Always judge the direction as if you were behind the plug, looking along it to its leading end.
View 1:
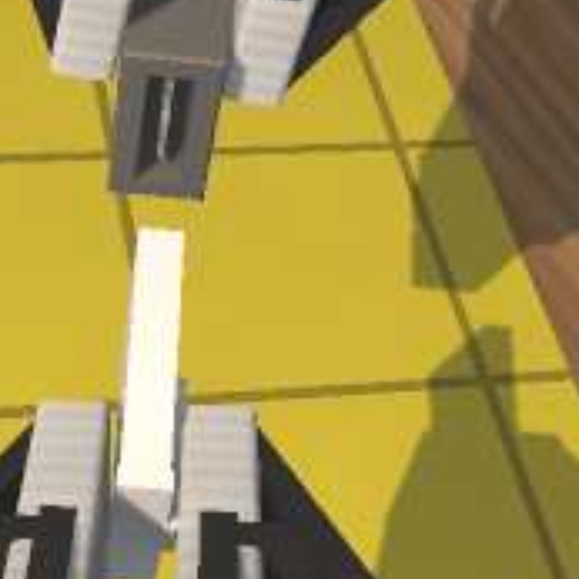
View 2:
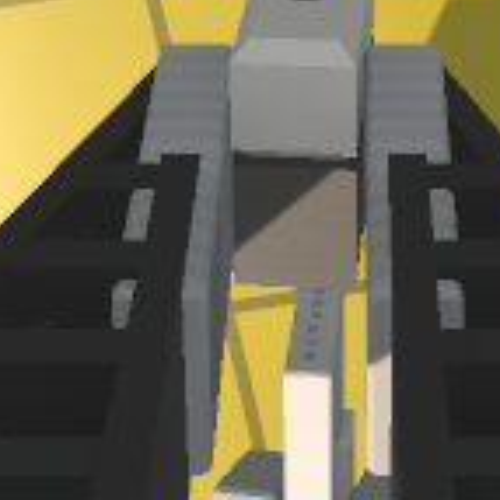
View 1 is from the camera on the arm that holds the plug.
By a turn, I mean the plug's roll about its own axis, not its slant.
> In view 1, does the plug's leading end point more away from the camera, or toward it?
away

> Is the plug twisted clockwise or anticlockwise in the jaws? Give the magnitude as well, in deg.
5° clockwise
